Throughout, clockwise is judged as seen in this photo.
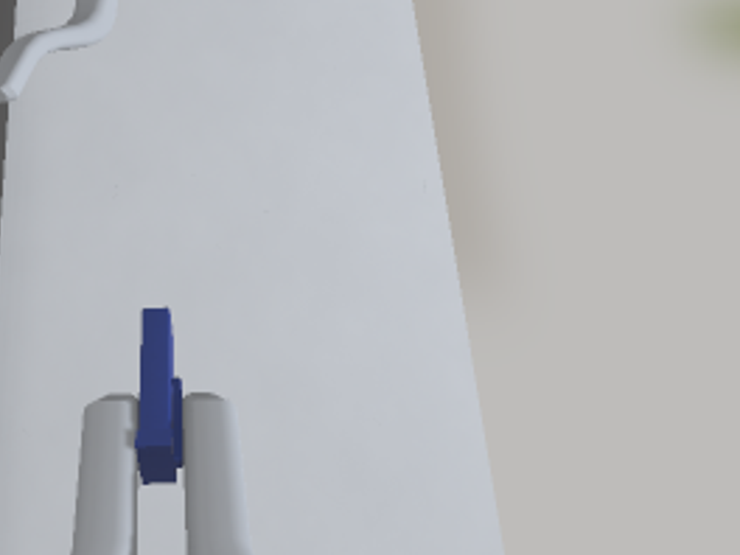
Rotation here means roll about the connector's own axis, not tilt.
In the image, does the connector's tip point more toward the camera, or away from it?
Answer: Away
